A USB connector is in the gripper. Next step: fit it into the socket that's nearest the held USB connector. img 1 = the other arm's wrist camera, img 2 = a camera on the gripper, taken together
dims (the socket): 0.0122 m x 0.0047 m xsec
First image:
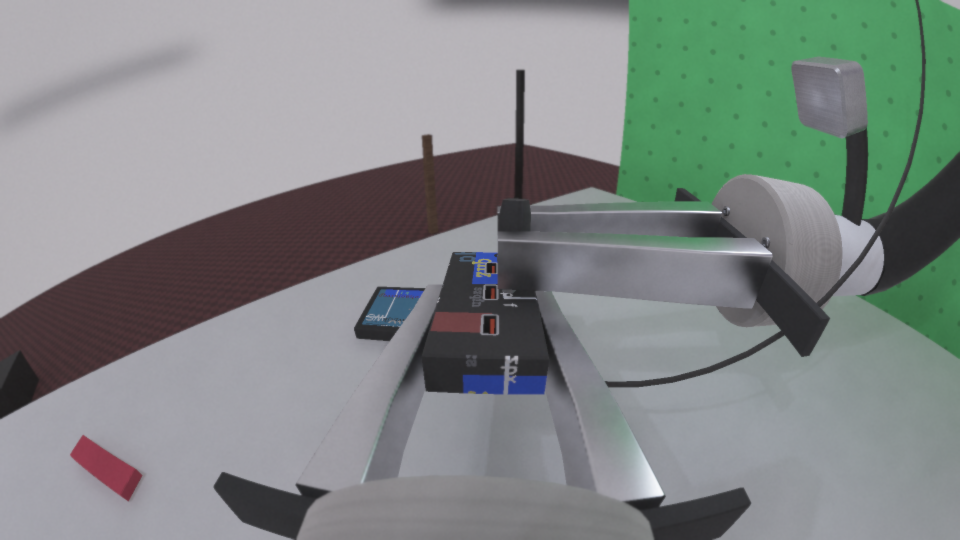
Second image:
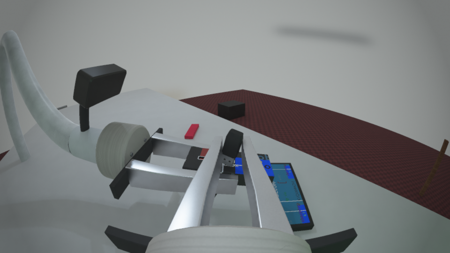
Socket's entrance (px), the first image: (490, 292)
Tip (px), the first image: (511, 289)
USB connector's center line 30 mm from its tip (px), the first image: (515, 216)
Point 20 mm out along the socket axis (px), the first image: (491, 246)
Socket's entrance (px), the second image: (228, 160)
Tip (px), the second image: (226, 163)
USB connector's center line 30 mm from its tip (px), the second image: (234, 138)
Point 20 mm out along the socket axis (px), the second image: (230, 144)
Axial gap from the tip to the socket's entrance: 0.0024 m
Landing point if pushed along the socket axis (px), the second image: (226, 165)
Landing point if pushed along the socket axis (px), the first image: (511, 294)

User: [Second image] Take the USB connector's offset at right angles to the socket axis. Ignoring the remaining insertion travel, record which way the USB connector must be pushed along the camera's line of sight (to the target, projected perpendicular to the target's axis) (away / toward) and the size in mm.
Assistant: Away, 8.6 mm

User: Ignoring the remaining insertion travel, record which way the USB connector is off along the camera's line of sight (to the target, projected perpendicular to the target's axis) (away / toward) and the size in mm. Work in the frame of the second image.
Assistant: Toward, 8.6 mm

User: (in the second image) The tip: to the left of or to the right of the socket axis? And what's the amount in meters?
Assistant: Left, 0.0013 m

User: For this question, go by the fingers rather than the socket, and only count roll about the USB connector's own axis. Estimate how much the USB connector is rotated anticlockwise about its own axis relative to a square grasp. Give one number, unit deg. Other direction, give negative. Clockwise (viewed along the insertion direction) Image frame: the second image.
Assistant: -20

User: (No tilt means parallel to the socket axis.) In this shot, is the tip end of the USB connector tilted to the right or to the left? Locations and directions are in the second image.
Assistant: It's tilted to the left.

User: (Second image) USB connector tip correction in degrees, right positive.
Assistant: 9

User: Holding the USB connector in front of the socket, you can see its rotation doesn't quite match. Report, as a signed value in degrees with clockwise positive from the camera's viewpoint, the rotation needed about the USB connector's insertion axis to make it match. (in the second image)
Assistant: -19 degrees

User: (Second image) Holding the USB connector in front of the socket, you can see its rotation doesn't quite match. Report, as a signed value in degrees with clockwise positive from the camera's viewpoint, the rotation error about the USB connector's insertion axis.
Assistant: +19 degrees
